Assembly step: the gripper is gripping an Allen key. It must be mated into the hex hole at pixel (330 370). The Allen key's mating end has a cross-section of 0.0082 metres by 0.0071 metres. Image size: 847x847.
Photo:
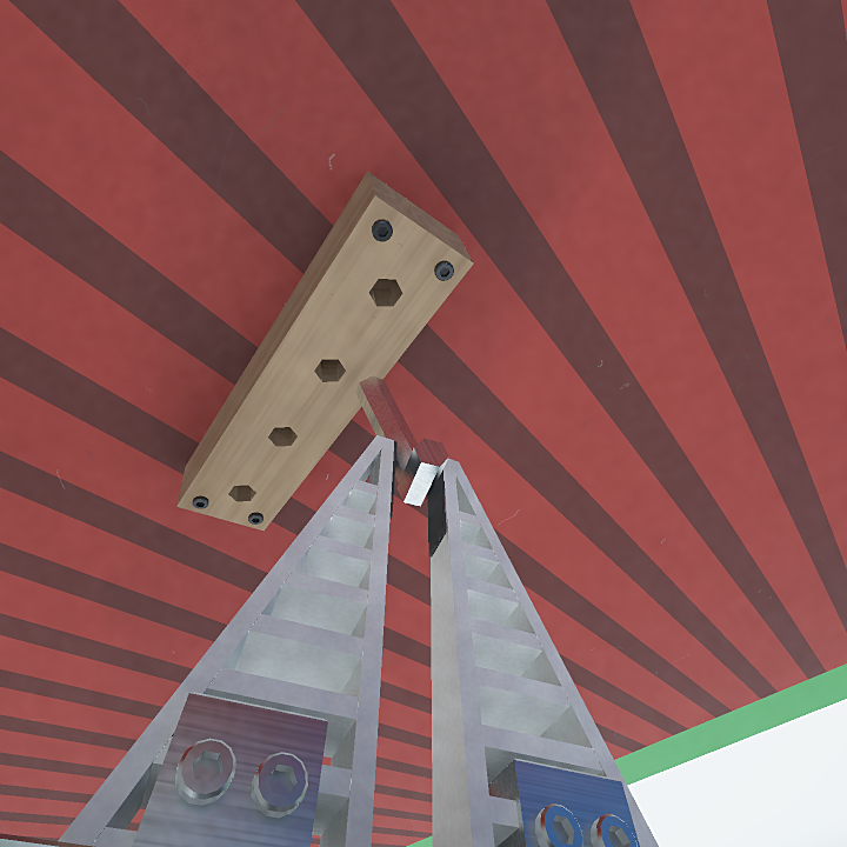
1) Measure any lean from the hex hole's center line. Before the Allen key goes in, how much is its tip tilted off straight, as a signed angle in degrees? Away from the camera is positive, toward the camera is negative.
-12.3°
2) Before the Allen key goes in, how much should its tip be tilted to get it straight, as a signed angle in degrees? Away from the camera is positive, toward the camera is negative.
+12.3°
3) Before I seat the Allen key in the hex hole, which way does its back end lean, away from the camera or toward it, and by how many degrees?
Away from the camera, by 12.3 degrees.
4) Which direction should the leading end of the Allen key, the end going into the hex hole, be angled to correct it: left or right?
right
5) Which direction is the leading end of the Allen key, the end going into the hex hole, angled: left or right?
left
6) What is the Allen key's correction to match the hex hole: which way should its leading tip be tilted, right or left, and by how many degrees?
Right, 14.2 degrees
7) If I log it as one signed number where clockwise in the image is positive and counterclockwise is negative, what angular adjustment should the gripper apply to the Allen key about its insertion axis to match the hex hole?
23.3°
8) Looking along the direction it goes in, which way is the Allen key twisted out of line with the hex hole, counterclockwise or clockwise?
It's twisted 23.3° counterclockwise out of line.
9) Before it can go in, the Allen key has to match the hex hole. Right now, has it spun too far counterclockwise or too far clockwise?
counterclockwise
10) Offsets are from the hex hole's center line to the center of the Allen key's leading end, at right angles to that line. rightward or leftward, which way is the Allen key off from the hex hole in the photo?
rightward
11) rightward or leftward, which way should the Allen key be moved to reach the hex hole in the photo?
leftward
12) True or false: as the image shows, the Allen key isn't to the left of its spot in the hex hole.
True
